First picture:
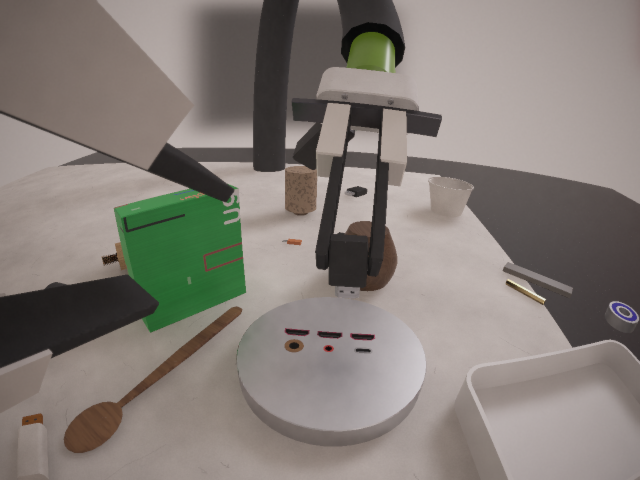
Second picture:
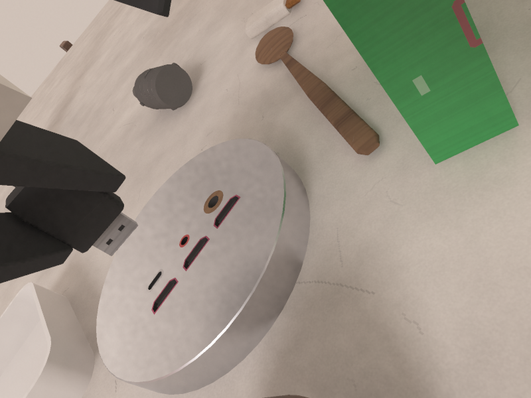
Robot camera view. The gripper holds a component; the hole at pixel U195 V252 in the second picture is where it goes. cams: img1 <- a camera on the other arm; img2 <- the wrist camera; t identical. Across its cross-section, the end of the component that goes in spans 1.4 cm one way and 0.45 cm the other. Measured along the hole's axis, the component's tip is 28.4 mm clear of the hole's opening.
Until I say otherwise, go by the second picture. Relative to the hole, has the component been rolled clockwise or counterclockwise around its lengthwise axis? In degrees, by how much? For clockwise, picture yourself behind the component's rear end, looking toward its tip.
clockwise, 4°
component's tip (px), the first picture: (347, 296)
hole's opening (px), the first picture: (329, 335)
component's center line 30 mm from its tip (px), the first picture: (348, 248)
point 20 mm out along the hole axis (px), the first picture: (331, 309)
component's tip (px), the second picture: (124, 238)
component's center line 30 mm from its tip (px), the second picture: (46, 190)
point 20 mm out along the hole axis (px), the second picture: (155, 227)
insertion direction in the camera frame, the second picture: [0.64, 0.52, 0.57]
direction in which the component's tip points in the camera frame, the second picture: [0.60, 0.54, 0.59]
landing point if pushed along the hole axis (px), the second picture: (184, 272)
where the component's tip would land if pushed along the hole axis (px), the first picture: (343, 333)
